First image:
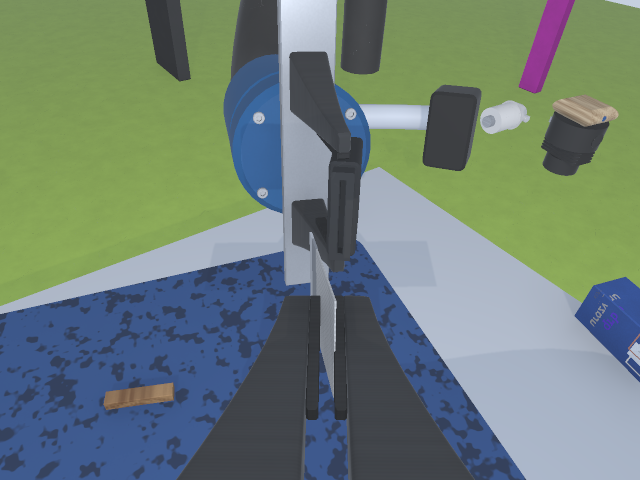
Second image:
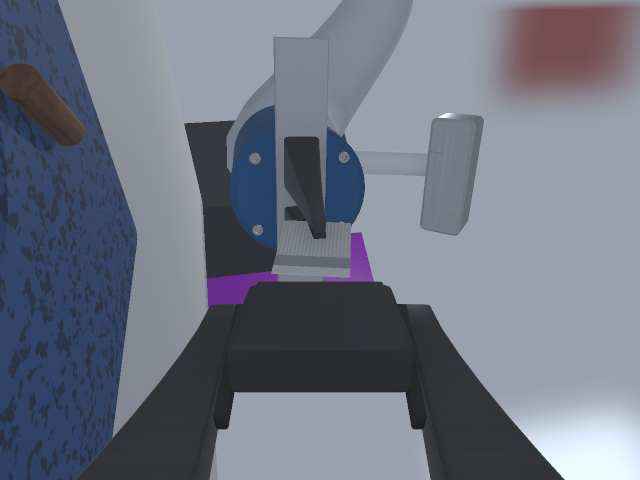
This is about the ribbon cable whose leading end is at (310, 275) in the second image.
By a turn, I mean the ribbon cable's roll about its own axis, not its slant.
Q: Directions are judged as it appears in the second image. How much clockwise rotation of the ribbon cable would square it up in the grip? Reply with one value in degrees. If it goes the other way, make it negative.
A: 0

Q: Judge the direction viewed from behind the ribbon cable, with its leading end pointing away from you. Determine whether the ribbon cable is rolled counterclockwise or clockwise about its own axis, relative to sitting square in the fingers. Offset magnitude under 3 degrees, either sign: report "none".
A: none
